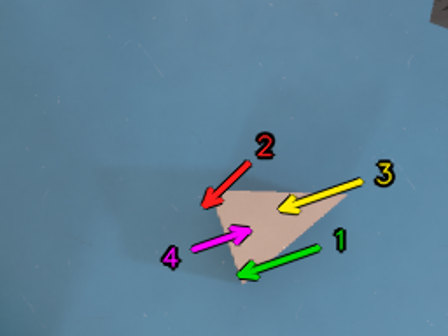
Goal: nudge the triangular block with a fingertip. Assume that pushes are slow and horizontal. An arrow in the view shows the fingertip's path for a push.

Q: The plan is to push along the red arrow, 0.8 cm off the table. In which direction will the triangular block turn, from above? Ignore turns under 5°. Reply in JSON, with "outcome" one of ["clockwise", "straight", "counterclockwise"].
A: {"outcome": "counterclockwise"}
